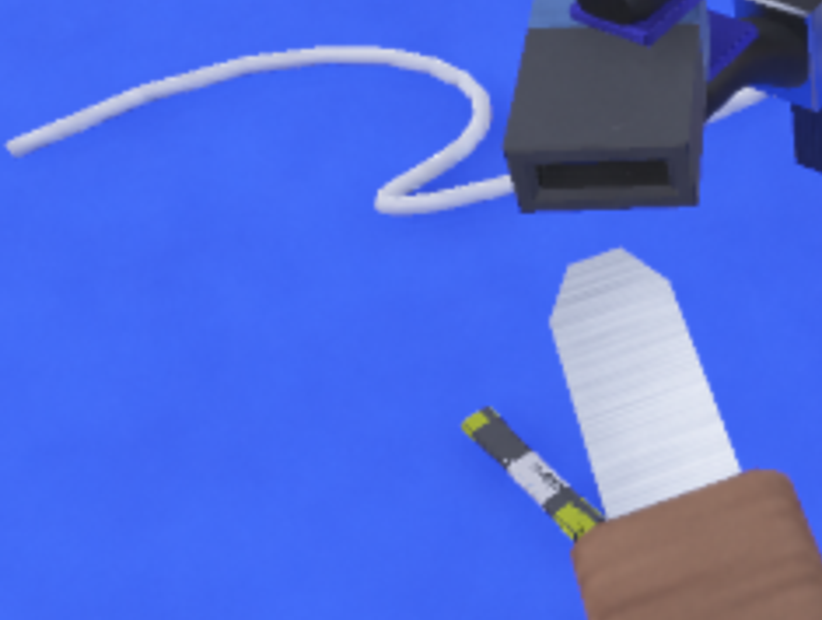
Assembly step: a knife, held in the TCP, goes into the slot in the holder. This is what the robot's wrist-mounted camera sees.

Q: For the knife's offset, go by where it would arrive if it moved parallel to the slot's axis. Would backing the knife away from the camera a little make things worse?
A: Yes

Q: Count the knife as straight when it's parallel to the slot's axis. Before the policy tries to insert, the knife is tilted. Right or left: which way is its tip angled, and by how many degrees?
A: Left, 17.3 degrees

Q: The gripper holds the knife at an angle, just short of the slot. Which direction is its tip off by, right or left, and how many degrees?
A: Left, 17.3 degrees

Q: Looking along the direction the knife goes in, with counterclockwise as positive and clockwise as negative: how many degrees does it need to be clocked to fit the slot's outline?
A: -6.1°

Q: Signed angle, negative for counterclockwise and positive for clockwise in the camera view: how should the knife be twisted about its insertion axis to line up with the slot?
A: 6.1°

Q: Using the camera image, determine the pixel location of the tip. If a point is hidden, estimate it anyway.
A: (595, 259)

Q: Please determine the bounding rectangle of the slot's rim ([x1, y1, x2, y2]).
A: [532, 164, 670, 195]

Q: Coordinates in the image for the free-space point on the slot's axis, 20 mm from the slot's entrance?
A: (585, 301)

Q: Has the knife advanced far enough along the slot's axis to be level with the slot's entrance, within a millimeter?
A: no

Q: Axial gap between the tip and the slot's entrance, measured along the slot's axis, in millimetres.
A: 11 mm

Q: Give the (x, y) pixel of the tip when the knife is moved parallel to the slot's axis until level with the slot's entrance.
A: (604, 192)

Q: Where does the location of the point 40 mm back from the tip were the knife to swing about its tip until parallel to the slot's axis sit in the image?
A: (556, 550)
